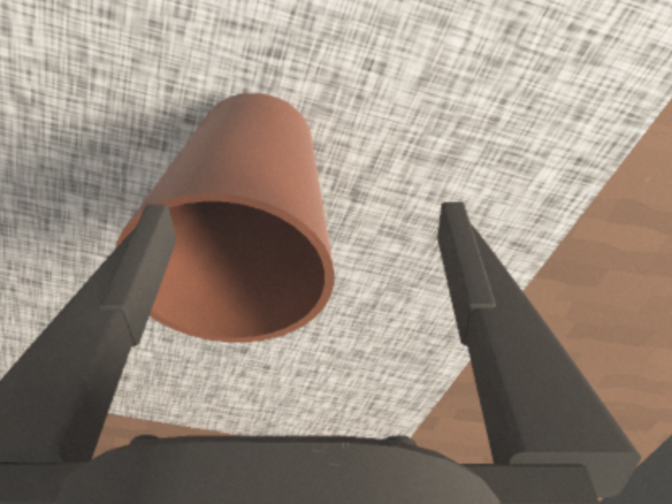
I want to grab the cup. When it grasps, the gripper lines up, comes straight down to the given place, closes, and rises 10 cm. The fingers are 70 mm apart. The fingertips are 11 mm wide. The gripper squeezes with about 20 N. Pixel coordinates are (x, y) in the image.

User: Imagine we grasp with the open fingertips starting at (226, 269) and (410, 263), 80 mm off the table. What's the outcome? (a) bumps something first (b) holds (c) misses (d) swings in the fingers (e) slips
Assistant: b
